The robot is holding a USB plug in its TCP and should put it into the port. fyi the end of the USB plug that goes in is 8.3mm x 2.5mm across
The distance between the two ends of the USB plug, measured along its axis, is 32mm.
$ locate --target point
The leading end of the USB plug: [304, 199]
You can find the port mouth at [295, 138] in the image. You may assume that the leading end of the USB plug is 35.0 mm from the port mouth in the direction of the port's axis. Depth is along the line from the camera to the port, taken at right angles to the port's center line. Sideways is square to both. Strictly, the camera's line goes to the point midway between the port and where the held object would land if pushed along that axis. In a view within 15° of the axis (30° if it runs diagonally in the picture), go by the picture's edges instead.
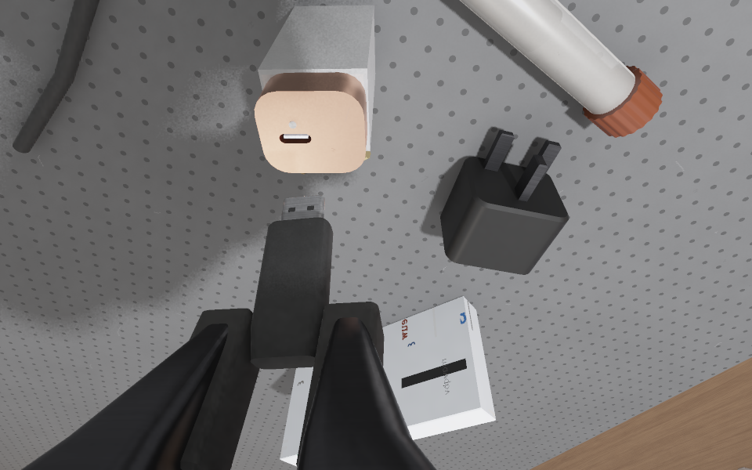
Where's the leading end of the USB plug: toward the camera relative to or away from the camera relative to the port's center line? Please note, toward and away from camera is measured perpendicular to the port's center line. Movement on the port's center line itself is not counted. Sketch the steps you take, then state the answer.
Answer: Tip at [304, 199], port at [295, 138]
Gap along the axis ≈ 35.0 mm
Pushed straight in, it lands at [325, 114]
Its miss has a component of 32.5 px toward the camera
Scale that way ≈ 3.31 px/mm
Offset = 32.5 / 3.31 = 9.8 mm
Answer: Toward
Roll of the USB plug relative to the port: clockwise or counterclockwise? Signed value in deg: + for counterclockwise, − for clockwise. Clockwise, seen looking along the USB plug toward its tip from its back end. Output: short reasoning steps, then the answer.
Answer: Across its tip, its midline runs from [284, 201] to [324, 197]
Matched to the port, that would run from [283, 200] to [325, 199]
So it's rolled about 6° counterclockwise
Answer: 6
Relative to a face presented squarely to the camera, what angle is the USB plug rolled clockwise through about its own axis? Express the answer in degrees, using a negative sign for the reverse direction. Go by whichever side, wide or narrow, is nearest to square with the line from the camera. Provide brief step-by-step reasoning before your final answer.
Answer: Across its tip, its midline runs from [284, 201] to [324, 197]
Square to the camera, that would run from [283, 197] to [325, 202]
So it's rolled about 20° counterclockwise
Answer: -20
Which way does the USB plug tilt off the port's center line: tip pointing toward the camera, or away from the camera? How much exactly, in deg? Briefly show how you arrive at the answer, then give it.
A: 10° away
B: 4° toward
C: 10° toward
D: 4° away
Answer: If it were straight, the USB plug would be seen about 40° from end-on
It's seen about 50° from end-on
Its back end leans 50 - 40 = 10° away from the camera, so its tip points toward the camera
Answer: C
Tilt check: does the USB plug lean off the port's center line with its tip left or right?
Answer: Left
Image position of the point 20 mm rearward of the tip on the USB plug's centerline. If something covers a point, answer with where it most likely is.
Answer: [294, 290]
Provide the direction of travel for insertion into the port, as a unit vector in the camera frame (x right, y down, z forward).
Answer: [0.03, -0.69, 0.72]
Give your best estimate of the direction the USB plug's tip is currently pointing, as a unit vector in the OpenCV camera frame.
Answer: [-0.01, -0.81, 0.58]
